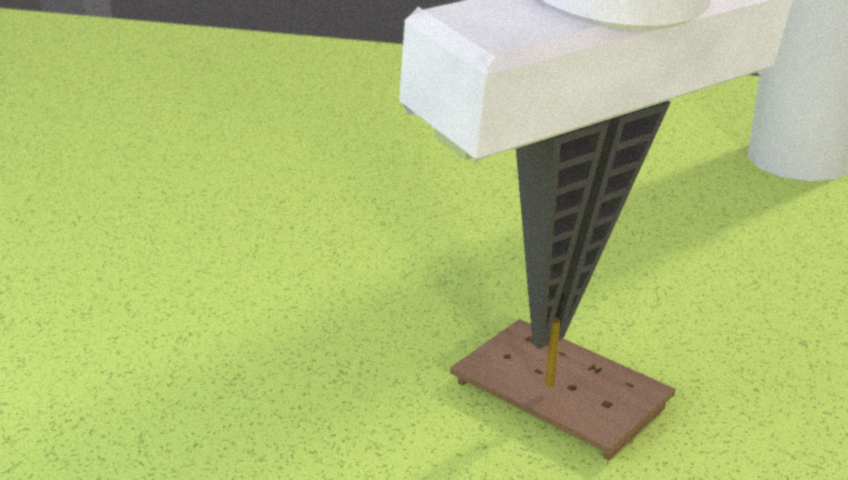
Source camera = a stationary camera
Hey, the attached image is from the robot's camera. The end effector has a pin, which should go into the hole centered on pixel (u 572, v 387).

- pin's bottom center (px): x=550, y=384
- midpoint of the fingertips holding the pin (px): x=548, y=340
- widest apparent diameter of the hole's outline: 10 px
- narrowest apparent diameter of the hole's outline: 6 px
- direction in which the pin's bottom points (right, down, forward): [0.00, 0.87, 0.50]
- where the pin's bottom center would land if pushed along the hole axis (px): x=549, y=393
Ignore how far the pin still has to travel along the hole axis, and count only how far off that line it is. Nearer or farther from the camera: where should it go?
farther
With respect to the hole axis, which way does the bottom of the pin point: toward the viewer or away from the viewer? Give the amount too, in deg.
0°
